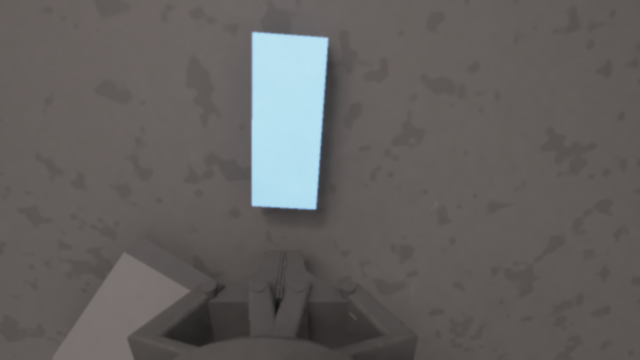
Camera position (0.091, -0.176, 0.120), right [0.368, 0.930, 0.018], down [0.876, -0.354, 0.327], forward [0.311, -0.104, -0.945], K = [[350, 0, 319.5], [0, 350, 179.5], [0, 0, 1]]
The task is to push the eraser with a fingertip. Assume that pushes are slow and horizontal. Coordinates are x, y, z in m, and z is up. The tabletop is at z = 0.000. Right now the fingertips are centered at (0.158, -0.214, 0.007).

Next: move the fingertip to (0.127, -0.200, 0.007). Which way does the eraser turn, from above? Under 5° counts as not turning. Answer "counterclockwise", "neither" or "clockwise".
neither

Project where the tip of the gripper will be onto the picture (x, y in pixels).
(286, 187)
